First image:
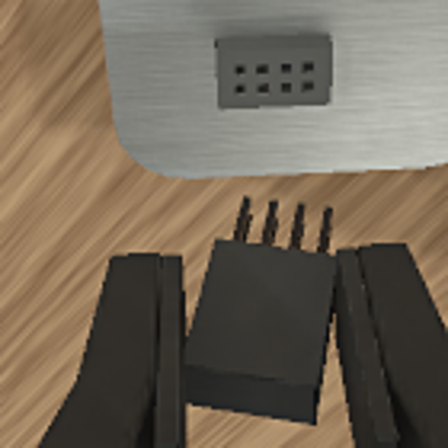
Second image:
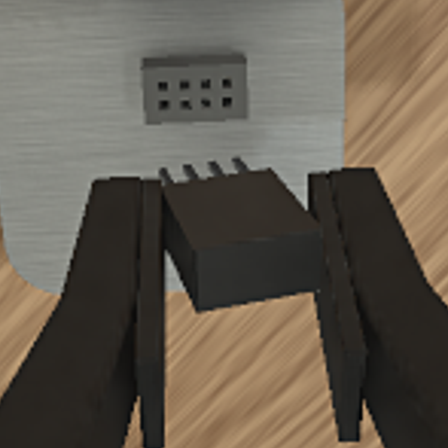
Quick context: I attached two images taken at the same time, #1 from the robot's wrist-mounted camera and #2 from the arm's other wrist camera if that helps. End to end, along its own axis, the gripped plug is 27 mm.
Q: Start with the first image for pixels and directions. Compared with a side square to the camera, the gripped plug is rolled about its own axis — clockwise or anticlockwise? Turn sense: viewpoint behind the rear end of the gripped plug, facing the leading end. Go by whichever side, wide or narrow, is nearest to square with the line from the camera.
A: Anticlockwise
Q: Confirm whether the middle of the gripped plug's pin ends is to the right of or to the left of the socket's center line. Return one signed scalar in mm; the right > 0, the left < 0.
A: -0.5
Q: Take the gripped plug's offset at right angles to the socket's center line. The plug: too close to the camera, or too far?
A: Too far
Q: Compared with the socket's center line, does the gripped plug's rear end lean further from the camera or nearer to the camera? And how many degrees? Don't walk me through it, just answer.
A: 6 degrees further
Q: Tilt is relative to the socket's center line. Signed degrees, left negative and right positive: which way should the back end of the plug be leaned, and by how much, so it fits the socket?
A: +14°
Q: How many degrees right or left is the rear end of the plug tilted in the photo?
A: 14° left.
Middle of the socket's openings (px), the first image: (274, 79)
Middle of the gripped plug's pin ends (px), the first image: (287, 213)
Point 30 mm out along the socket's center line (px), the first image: (290, 209)
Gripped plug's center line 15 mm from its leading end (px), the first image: (267, 307)
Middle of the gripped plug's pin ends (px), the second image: (200, 178)
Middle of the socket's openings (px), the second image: (195, 94)
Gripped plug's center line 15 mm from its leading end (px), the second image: (230, 224)
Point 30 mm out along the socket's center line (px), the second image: (198, 191)
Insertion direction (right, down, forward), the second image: [-0.02, -0.38, 0.92]
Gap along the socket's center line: 29.0 mm
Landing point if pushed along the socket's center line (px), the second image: (196, 86)
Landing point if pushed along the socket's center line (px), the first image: (272, 87)
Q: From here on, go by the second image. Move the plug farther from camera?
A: Yes
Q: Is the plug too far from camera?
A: No
